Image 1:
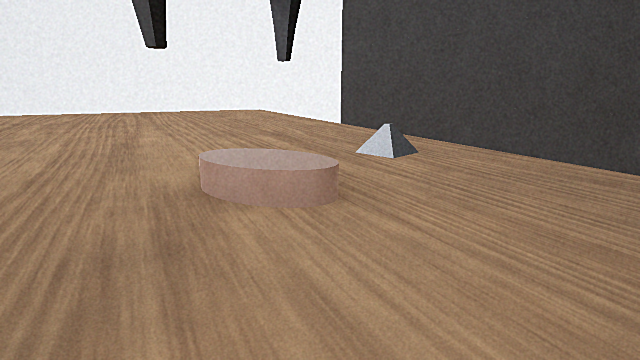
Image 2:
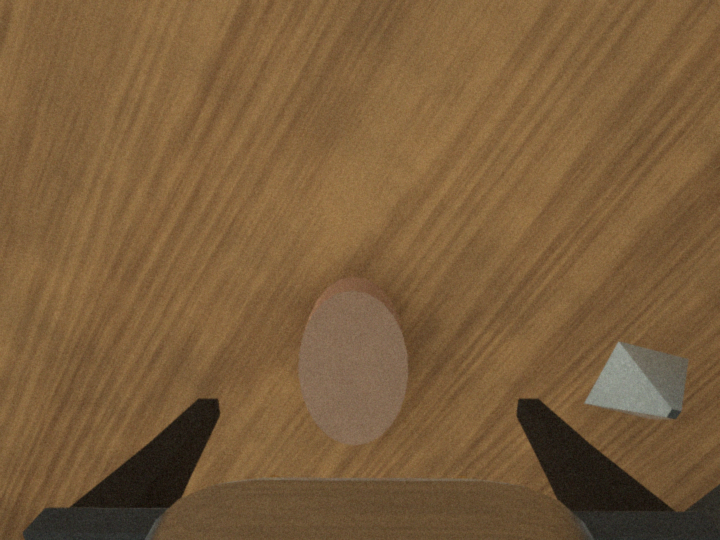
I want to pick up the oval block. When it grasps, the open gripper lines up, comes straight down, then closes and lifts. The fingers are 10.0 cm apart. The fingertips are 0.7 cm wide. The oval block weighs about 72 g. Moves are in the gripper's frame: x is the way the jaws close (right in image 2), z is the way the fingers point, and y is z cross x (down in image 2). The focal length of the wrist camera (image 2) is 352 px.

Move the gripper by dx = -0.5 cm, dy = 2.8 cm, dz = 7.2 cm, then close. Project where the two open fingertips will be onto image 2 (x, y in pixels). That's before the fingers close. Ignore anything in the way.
(268, 360) and (448, 360)

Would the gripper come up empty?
No

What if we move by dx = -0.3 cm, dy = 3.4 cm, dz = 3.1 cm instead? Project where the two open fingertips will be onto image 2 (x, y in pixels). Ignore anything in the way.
(249, 421) and (471, 422)

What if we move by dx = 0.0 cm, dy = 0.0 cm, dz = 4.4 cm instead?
(257, 340) and (477, 340)

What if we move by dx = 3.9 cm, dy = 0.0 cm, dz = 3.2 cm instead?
(340, 355) and (579, 354)

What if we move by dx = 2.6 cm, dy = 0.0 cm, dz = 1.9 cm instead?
(305, 372) and (565, 372)

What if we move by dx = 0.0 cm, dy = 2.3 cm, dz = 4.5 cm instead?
(262, 382) and (472, 382)

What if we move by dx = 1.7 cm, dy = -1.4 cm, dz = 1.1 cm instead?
(274, 351) and (558, 351)
